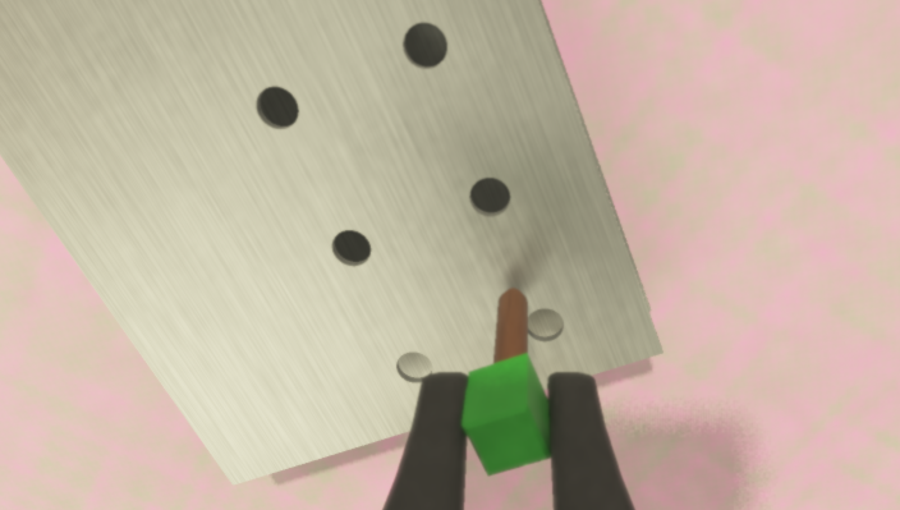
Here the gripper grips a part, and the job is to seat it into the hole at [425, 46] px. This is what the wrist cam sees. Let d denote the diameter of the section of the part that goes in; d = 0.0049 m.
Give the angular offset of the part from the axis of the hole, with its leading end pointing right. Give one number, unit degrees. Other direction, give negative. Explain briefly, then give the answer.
Leading end at x=513, y=295
30 mm back along its center line: x=508, y=400
If it were straight, that would be at x=505, y=400
The difference has a component of 3.3 px right
At about 7.64 px/mm, that's 3.3 / 7.64 = 0.4 mm
Its rear end leans asin(0.4 / 30) = 1° that way, so its leading end points left
Final answer: -1
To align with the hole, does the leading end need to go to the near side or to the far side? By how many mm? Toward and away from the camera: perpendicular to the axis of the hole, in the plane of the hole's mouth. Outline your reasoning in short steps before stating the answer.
Leading end at x=513, y=295, hole at x=425, y=46
Gap along the axis ≈ 1.2 mm
Pushed straight in, it lands at x=513, y=292
Its miss has a component of 212.2 px to the far side
Scale that way ≈ 6.09 px/mm
Offset = 212.2 / 6.09 = 34.8 mm
Final answer: 34.8 mm to the near side
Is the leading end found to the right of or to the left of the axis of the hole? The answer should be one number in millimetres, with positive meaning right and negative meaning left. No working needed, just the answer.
23.2
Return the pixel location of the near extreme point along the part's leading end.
x=515, y=288
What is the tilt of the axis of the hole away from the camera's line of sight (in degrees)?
12
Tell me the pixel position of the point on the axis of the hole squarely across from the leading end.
x=424, y=47
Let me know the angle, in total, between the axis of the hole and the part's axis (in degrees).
1
